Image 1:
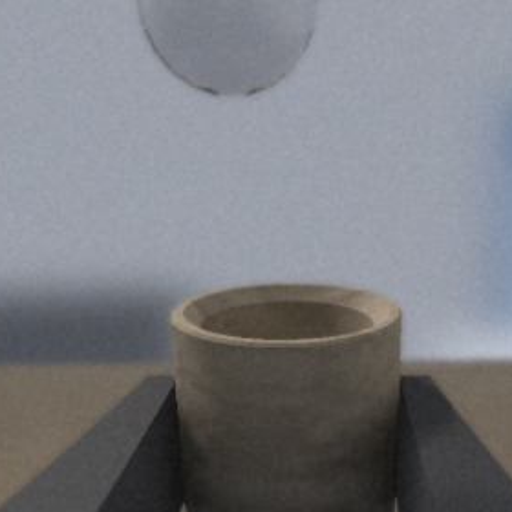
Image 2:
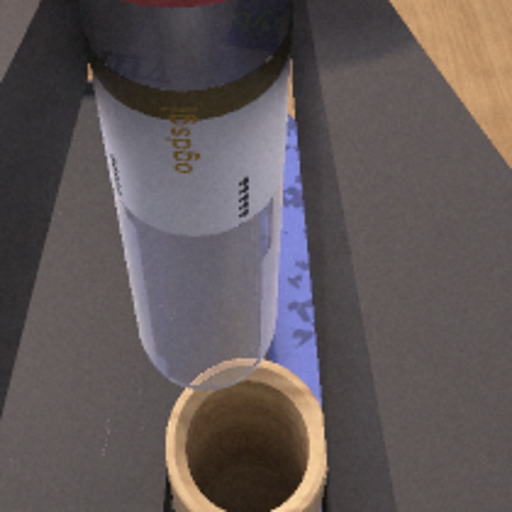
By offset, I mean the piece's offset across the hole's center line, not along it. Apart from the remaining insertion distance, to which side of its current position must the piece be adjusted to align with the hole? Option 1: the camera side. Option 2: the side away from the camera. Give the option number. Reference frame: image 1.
1
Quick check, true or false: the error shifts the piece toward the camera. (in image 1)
False
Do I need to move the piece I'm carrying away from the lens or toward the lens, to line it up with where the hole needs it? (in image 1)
I need to move it toward the lens.
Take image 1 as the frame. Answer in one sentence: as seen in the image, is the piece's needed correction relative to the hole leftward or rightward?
Its needed correction is rightward.
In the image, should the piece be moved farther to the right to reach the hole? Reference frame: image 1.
Yes
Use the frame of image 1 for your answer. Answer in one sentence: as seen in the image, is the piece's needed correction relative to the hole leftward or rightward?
Its needed correction is rightward.
